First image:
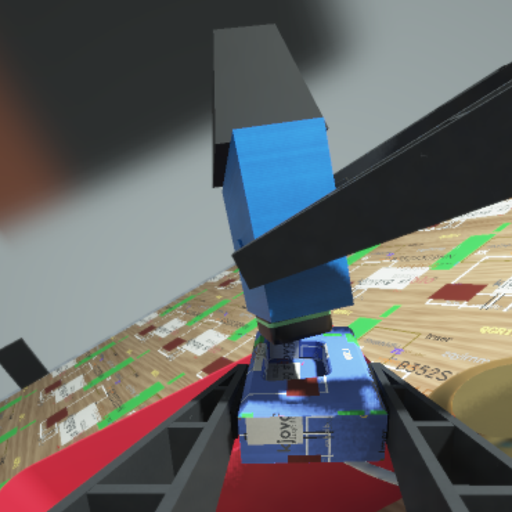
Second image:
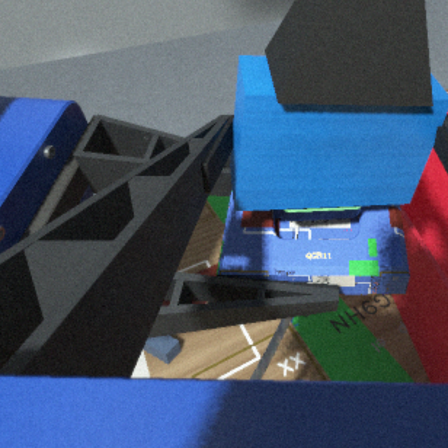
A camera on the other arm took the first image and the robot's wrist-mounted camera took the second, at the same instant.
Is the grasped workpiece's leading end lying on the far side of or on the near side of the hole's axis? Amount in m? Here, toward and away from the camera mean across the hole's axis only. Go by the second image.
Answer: 0.000 m

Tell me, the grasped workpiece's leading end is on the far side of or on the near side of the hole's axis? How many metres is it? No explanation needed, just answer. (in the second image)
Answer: 0.000 m

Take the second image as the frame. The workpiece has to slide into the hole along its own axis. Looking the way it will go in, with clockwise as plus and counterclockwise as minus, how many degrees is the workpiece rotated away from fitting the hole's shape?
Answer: -12.8°

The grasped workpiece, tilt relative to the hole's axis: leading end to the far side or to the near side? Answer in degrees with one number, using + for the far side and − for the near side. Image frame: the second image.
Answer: -9.0

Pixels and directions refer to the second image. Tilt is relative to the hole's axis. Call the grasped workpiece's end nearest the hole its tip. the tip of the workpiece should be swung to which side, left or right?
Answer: right

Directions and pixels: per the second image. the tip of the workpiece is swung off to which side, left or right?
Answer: left
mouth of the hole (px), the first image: [296, 356]
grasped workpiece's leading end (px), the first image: [294, 333]
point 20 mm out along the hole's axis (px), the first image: [294, 293]
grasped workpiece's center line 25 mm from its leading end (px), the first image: [278, 250]
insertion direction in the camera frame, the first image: [0.02, 0.92, 0.39]
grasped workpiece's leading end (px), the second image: [315, 200]
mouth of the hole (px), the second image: [316, 213]
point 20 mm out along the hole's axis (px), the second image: [314, 179]
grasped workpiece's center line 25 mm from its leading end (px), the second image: [329, 144]
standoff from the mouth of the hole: 0.008 m
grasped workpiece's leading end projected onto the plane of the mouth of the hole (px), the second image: [316, 212]
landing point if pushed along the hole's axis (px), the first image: [294, 356]
